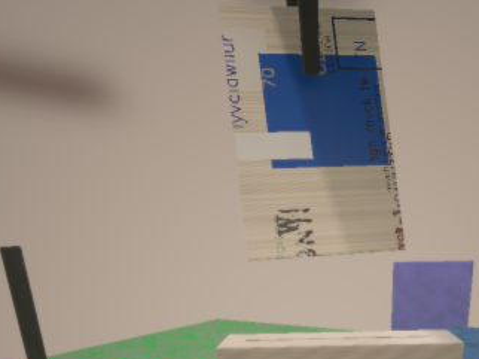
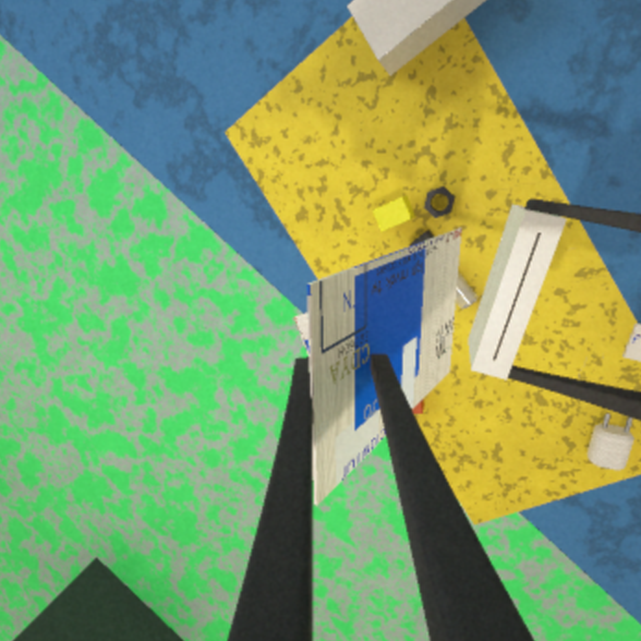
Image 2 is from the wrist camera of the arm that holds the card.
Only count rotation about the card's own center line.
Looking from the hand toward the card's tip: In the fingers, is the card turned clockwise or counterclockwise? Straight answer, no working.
clockwise

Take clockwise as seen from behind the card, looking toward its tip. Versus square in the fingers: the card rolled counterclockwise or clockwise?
clockwise
